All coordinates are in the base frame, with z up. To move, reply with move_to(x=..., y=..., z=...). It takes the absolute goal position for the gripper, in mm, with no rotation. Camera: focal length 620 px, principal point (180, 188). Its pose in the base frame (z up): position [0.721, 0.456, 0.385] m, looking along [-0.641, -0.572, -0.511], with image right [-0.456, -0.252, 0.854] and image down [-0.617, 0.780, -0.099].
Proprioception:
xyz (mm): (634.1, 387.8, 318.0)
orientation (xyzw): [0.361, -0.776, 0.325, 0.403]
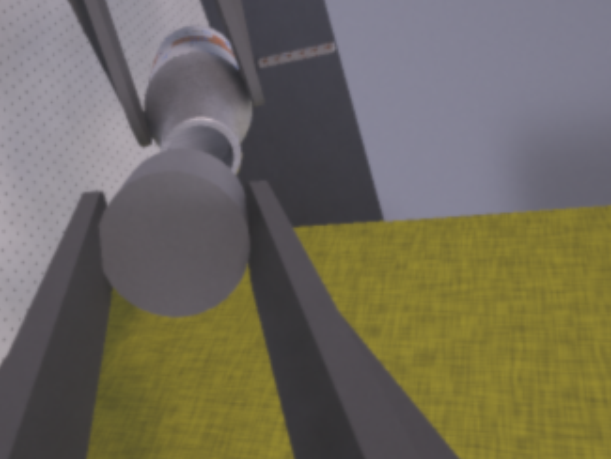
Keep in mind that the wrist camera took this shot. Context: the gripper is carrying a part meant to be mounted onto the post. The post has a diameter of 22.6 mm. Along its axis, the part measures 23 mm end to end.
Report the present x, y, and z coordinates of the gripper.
(634.1, 387.8, 318.0)

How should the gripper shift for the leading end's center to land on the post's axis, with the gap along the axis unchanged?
move_to(x=630.7, y=387.6, z=321.4)
